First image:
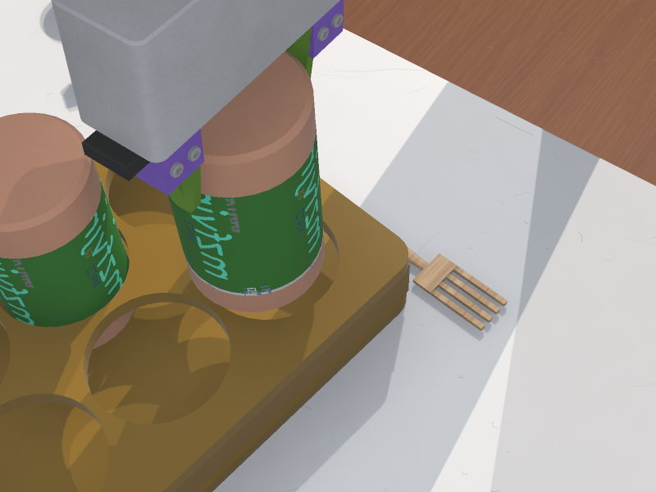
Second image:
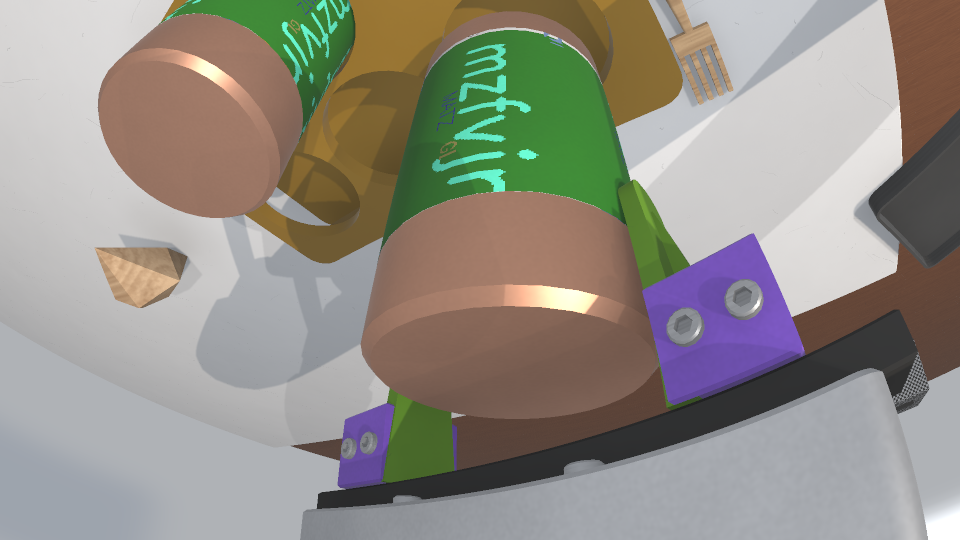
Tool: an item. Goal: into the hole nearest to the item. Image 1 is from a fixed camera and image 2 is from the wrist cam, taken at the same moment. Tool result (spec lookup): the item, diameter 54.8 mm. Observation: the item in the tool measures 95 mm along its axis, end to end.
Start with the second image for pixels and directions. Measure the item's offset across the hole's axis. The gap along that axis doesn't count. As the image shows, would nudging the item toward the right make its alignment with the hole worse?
No
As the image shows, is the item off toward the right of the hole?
No
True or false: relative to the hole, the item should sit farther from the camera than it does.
False
